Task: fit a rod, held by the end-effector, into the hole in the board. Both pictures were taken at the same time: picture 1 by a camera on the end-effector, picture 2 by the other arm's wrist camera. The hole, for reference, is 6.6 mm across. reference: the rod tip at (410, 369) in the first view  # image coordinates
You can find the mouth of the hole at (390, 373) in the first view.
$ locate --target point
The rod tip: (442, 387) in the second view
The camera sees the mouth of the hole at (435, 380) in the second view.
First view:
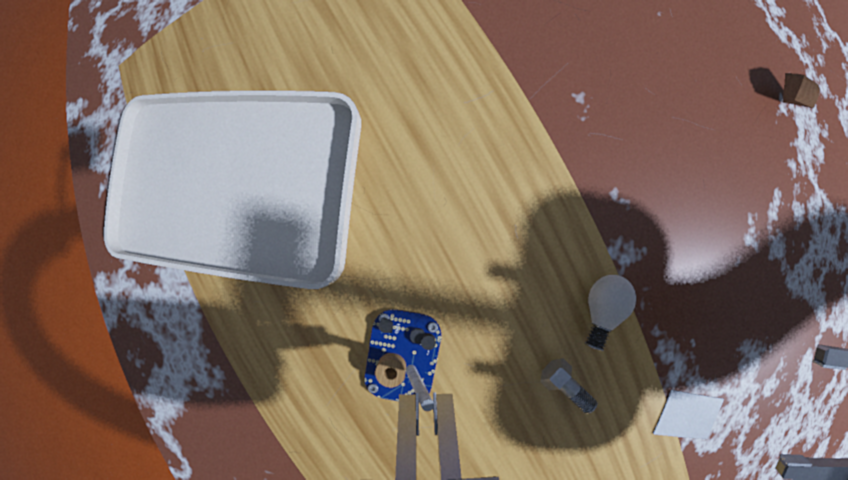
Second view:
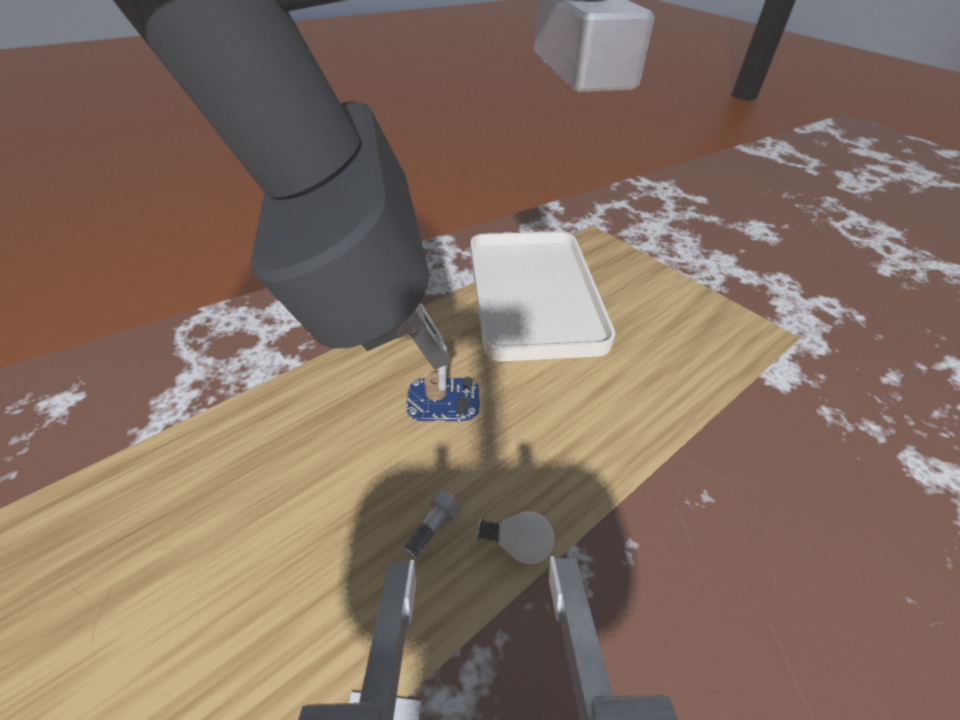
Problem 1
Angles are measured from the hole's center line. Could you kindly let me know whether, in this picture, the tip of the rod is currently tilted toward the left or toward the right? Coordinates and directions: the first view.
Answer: The tip is tilted toward the left.
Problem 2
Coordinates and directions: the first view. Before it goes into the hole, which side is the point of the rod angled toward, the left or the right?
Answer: It's angled toward the left.
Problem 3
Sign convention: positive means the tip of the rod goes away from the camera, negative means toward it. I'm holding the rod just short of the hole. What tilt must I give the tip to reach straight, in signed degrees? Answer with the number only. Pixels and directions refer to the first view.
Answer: -2
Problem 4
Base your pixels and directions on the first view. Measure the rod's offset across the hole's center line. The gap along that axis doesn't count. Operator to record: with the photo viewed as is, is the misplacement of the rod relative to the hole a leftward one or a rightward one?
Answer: Rightward
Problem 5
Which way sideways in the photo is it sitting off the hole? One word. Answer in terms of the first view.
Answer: right
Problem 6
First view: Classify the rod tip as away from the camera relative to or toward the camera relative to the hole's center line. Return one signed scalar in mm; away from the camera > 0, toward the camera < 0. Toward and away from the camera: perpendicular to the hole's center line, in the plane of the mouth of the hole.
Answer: -5.0
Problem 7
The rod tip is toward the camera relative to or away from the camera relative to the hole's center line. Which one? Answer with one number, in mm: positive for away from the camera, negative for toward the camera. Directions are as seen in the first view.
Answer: -5.0
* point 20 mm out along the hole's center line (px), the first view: (387, 388)
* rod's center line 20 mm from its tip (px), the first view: (417, 383)
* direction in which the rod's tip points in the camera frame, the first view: [-0.17, 0.01, 0.98]
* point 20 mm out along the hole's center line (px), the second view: (433, 359)
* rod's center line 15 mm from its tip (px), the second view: (442, 375)
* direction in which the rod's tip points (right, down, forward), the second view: [-0.06, 0.57, 0.82]
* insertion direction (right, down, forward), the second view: [-0.02, 0.70, 0.72]
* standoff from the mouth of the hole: 3.7 mm
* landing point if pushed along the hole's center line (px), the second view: (442, 391)
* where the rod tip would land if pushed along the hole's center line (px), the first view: (410, 367)
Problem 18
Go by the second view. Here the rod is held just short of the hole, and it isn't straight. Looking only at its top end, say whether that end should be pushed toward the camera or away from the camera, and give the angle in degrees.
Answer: Away from the camera, 9°
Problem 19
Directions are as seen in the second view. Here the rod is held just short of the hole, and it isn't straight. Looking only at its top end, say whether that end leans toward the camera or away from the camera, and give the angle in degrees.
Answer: Toward the camera, 9°
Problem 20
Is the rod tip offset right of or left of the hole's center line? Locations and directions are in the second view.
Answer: right
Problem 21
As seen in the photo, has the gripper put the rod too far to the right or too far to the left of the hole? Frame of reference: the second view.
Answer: It has put it too far to the right.
